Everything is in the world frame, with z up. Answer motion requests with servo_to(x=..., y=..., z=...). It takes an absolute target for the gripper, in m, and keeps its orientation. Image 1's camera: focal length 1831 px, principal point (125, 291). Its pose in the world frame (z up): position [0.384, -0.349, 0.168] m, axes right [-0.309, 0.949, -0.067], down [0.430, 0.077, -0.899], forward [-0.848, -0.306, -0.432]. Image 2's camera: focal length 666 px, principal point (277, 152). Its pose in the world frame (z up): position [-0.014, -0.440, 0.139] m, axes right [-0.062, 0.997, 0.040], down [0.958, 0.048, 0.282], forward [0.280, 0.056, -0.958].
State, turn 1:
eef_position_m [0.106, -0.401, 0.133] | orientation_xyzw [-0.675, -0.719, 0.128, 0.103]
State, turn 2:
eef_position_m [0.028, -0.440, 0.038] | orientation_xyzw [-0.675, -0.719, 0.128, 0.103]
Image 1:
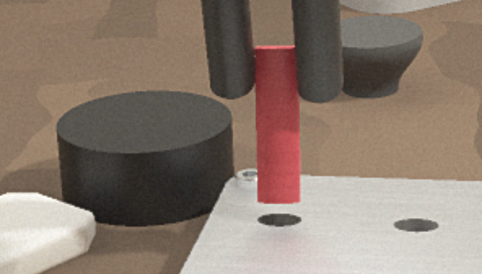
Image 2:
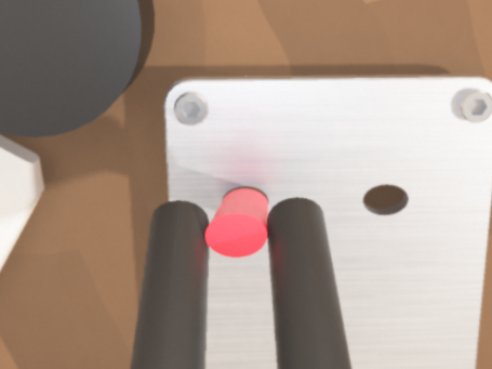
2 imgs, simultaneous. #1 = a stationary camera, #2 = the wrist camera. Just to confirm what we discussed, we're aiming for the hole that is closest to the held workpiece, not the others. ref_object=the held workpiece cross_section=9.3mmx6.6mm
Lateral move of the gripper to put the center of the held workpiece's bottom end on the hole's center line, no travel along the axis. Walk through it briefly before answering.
Now at [0.028, -0.440, 0.038]
Move by [0.001, 0.000, 0.000]
x: 0.028 + 0.001 = 0.029
y: -0.440 + 0.000 = -0.440
z: 0.038 + 0.000 = 0.038
Answer: servo_to(x=0.029, y=-0.440, z=0.038)
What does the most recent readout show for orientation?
[-0.675, -0.719, 0.128, 0.103]
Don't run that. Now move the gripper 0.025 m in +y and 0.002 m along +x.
servo_to(x=0.030, y=-0.415, z=0.038)
